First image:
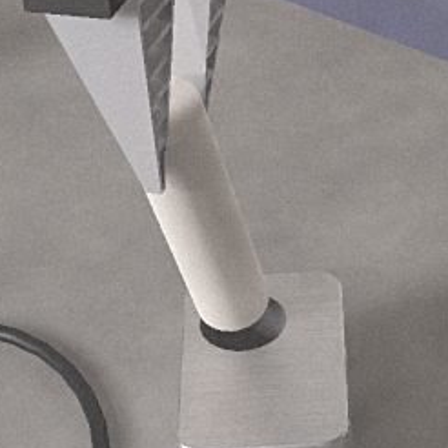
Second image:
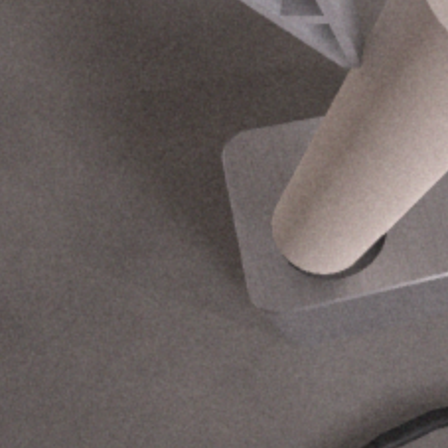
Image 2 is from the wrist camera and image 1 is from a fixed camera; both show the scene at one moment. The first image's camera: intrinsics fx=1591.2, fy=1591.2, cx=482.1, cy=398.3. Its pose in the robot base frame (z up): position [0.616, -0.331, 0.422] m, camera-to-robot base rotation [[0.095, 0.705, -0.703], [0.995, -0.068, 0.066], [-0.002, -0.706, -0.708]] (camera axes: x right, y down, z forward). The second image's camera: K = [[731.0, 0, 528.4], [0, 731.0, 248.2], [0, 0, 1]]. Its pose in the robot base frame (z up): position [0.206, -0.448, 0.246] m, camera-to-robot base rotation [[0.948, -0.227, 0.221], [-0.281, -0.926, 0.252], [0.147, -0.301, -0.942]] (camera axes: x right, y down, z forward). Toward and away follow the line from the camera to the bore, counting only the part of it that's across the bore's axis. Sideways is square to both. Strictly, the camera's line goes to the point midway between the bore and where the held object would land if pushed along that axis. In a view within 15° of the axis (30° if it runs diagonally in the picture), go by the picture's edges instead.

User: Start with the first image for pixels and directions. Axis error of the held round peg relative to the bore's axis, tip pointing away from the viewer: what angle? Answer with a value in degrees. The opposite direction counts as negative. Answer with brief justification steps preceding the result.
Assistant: If it were straight, the held round peg would be seen about 49° from end-on
It's seen about 31° from end-on
Its upper end leans 49 - 31 = 18° toward the viewer, so its tip points away from the viewer
So: 18

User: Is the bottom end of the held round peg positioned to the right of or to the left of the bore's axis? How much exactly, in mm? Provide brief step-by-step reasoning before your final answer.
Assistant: Tip at (232,298), bore at (243,321)
Gap along the axis ≈ 8.6 mm
Pushed straight in, it lands at (235,317)
Its miss has a component of 7.0 px to the left
Scale that way ≈ 2.9 px/mm
Offset = 7.0 / 2.9 = 2.4 mm
So: Left, 2.4 mm

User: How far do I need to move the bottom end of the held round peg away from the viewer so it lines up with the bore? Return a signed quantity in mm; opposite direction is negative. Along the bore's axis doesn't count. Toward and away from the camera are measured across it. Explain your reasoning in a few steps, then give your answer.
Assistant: The first image: tip at (232,298), bore at (243,321)
The second image: tip at (321,228), bore at (331,227)
Let g be the gap along the axis, d the offset away from the first image's camera, and s the offset to the right in the first image
s ≈ -2.4 mm
In the first image it looks 8.2 mm out along the axis: 0.75 g + 0.67 d = 8.2
In the second image it looks -2.6 mm across the axis (right is positive): -1.0 d - 0.03 s = -2.6
Solving: g = 8.5 mm, d = 2.7 mm
So: -2.7

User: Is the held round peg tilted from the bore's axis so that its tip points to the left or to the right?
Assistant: Right

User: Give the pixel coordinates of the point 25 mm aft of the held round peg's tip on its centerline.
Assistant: (218,262)

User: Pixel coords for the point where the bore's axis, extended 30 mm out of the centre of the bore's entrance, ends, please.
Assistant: (233,255)

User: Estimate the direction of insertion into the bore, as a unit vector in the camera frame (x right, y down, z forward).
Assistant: [0.00, 0.71, 0.71]

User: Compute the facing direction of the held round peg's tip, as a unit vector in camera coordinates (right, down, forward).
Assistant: [0.05, 0.43, 0.90]

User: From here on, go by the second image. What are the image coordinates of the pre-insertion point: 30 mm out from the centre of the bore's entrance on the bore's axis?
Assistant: (318,185)

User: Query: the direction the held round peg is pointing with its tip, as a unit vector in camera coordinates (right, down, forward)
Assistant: [-0.47, 0.28, 0.84]

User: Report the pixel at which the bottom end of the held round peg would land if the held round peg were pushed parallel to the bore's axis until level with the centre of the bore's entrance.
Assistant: (325,238)
